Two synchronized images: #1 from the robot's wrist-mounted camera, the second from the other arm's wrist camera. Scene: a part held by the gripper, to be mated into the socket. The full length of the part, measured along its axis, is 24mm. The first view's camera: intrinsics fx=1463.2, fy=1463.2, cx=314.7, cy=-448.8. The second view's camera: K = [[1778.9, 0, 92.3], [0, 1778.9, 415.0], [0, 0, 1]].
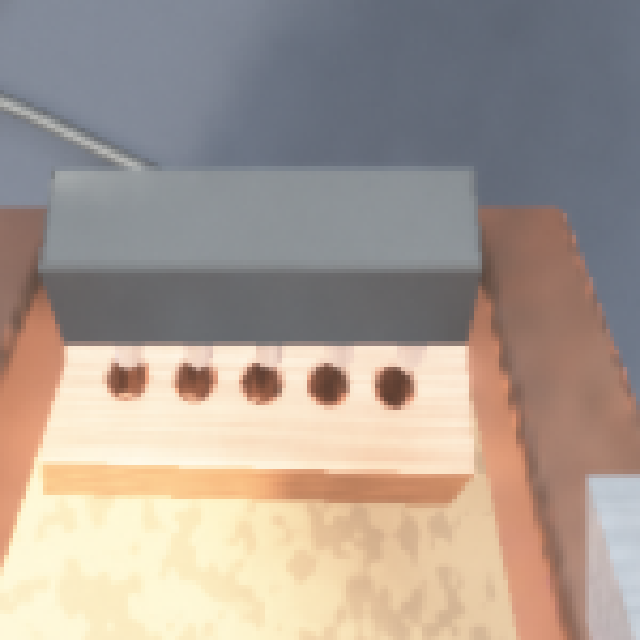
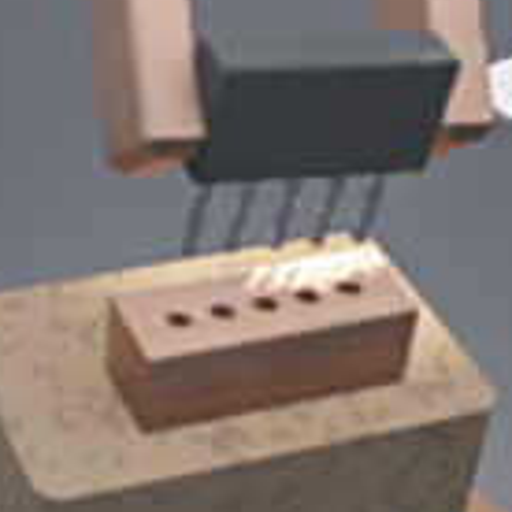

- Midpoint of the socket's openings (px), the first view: (261, 380)
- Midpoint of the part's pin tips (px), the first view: (270, 353)
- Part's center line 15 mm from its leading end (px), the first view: (265, 272)
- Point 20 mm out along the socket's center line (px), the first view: (287, 296)
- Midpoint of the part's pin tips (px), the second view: (274, 245)
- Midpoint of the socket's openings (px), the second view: (265, 301)
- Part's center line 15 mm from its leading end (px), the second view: (310, 125)
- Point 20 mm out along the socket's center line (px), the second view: (289, 144)
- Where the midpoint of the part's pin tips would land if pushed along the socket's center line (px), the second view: (265, 301)
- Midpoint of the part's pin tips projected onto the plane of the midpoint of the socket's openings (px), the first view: (261, 381)
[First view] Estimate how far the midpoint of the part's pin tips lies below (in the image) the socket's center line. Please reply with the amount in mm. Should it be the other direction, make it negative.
0
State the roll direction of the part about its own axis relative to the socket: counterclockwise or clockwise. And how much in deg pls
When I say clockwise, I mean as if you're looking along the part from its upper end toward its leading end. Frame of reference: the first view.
0°
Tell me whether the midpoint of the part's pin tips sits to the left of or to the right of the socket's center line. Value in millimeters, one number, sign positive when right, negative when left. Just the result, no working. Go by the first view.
0
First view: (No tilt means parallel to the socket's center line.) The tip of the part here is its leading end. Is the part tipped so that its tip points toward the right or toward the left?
Its tip points toward the right.
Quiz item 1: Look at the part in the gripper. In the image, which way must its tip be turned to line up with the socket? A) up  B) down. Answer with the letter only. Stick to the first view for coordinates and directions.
A
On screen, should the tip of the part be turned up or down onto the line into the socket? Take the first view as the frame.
up
